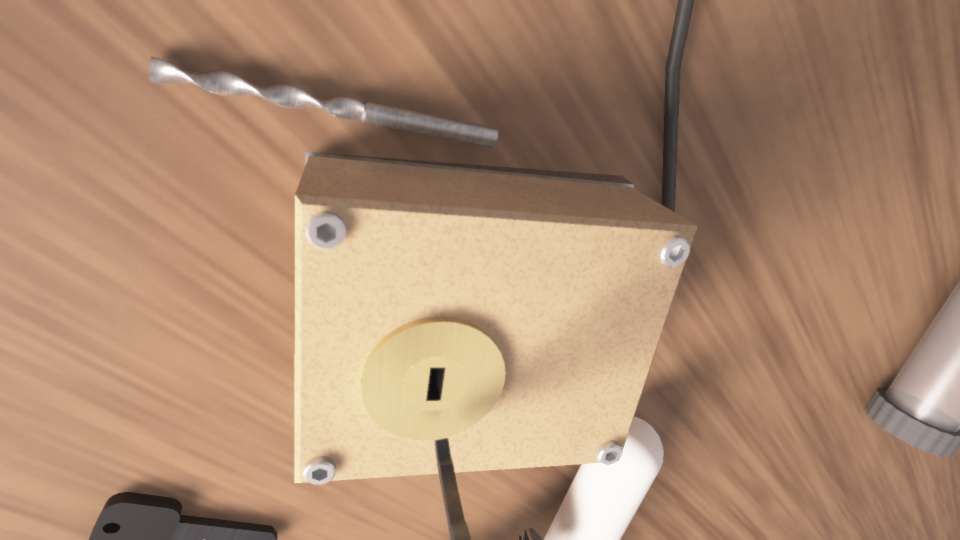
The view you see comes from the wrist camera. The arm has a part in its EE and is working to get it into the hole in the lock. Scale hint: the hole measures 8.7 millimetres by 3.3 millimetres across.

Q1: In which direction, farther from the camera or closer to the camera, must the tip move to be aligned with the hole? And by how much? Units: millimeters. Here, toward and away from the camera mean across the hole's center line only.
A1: closer, 11.8 mm
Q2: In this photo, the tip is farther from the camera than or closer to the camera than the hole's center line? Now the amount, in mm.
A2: farther, 11.8 mm
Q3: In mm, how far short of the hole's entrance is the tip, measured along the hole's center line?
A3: 4.9 mm
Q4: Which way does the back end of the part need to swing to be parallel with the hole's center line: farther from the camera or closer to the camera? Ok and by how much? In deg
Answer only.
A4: 0°
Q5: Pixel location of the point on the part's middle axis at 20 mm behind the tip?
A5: (457, 523)
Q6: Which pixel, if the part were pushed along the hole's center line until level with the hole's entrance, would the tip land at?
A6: (437, 427)
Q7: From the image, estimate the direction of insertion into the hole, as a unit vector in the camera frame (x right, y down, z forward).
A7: [-0.23, -0.42, 0.88]
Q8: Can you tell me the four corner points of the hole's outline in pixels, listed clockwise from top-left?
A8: (430, 367), (445, 367), (440, 400), (425, 400)
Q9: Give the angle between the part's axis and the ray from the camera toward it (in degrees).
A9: 45°
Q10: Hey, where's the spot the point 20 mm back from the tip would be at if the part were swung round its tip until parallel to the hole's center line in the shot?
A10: (457, 523)
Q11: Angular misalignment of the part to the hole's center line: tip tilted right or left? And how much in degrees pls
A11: 0°
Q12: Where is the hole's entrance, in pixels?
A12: (435, 384)
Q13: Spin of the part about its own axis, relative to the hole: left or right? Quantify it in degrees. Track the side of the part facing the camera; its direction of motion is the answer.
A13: left, 9°
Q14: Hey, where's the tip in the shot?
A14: (440, 443)
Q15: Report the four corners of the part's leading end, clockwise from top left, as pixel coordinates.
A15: (434, 439), (446, 437), (447, 446), (434, 448)
